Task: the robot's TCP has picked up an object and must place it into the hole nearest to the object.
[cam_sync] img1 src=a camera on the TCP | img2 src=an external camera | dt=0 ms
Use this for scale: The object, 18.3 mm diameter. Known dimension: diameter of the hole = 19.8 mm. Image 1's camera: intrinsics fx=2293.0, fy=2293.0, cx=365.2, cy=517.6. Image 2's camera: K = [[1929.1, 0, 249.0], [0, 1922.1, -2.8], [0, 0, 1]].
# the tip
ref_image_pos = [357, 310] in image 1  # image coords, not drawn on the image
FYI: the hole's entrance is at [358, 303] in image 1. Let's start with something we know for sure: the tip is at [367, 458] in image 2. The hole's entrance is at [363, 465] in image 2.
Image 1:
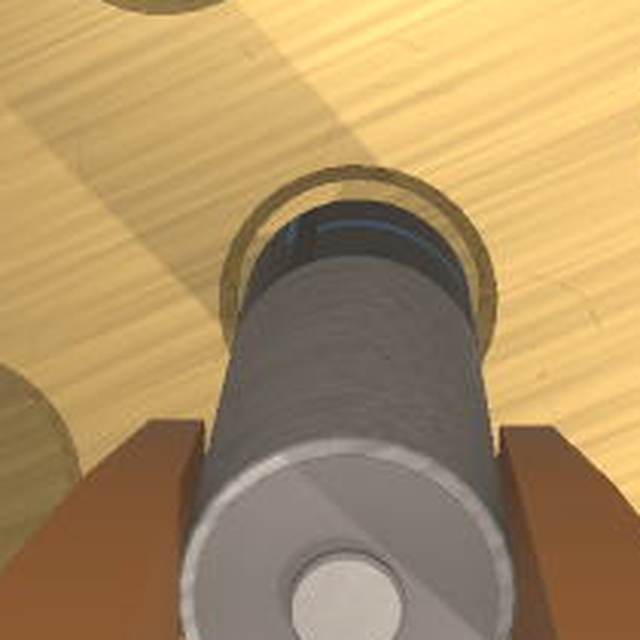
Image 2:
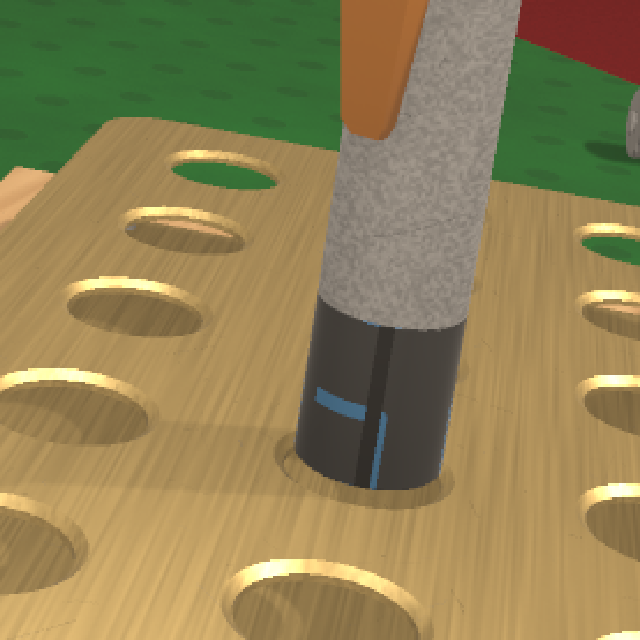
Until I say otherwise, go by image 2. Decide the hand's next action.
It's lined up and straight, so guide it straight in.
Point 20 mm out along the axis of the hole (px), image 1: [356, 370]
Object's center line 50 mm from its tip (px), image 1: [350, 511]
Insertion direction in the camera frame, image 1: [0.00, -0.33, 0.94]
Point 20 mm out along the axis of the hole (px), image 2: [389, 314]
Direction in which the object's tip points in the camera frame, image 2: [-0.14, 0.97, 0.20]
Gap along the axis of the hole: 1.1 mm
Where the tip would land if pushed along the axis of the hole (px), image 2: [365, 466]
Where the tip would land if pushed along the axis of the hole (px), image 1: [357, 307]
